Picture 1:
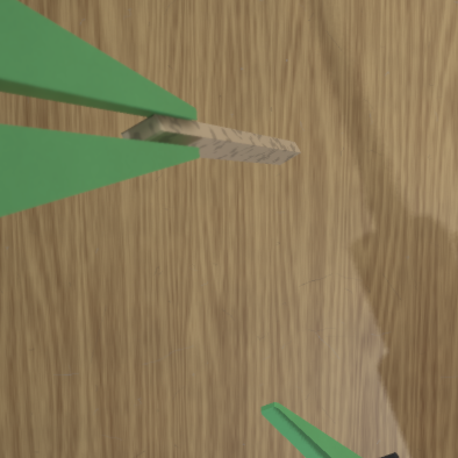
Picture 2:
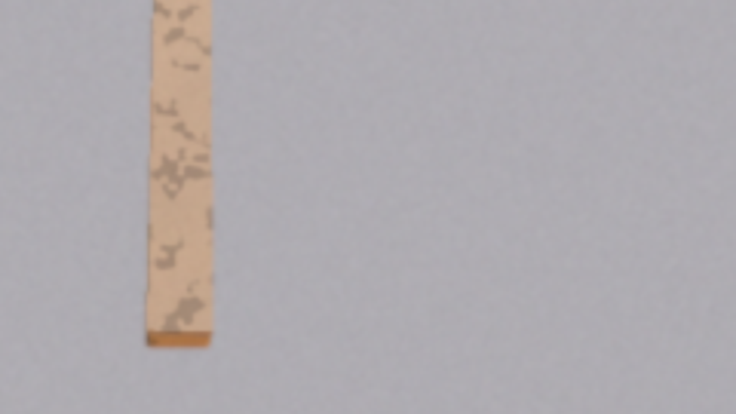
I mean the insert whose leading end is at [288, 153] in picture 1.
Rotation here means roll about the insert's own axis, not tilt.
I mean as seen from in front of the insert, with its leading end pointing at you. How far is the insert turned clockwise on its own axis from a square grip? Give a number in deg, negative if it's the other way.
27
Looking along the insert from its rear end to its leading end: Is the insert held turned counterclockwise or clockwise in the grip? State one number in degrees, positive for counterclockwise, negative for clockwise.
27
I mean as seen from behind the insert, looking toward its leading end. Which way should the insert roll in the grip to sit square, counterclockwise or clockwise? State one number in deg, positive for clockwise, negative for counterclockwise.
27
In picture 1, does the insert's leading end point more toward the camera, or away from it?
Away
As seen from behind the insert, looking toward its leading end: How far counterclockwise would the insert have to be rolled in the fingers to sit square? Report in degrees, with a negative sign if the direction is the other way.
-27
